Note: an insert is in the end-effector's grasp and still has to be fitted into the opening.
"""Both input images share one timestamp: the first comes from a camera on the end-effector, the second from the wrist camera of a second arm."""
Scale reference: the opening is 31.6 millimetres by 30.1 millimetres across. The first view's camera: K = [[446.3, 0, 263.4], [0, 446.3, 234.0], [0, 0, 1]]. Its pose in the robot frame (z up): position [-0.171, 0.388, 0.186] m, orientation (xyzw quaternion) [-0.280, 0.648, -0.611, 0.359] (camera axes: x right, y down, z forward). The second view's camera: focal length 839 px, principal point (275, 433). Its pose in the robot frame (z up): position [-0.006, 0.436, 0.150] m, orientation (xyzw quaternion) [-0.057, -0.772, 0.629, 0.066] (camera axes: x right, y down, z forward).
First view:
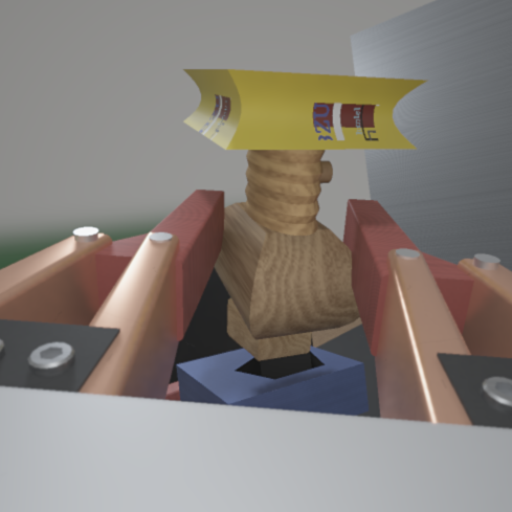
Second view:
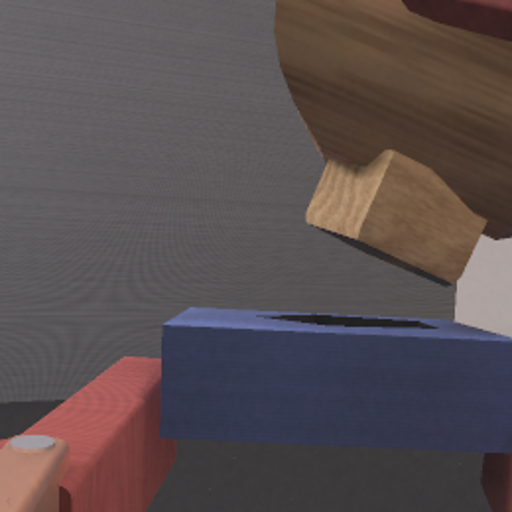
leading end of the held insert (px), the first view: (271, 337)
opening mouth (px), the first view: (280, 363)
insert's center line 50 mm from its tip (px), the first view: (280, 194)
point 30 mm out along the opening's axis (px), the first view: (271, 278)
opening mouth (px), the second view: (351, 321)
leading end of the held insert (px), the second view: (385, 257)
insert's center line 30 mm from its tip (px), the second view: (465, 79)
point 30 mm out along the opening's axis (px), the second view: (363, 138)
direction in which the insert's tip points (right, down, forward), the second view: [-0.40, 0.90, 0.18]
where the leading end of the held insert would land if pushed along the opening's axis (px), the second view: (380, 324)
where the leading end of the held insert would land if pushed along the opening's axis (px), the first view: (274, 369)
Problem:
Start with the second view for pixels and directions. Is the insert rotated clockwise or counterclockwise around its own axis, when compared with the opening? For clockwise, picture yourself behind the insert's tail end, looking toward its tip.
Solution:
clockwise
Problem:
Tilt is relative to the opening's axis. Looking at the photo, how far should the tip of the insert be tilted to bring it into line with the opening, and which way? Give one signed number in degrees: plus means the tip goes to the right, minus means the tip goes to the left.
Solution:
21°
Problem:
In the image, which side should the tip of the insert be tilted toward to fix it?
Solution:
Right
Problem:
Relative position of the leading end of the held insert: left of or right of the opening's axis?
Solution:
right
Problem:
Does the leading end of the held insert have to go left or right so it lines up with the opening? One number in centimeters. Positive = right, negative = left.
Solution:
-0.50
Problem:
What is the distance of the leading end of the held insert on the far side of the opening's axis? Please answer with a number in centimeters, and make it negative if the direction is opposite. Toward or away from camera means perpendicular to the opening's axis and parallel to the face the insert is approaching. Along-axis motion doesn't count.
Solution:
-0.41
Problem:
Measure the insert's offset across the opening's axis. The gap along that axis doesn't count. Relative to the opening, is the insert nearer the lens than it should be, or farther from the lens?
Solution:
Nearer
